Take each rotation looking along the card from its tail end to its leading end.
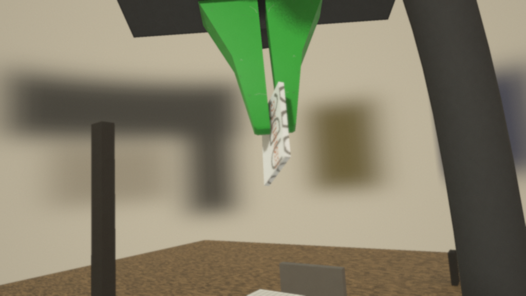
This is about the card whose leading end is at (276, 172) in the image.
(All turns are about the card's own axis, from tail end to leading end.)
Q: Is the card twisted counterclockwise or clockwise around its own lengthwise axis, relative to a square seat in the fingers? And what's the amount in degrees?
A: counterclockwise, 17 deg
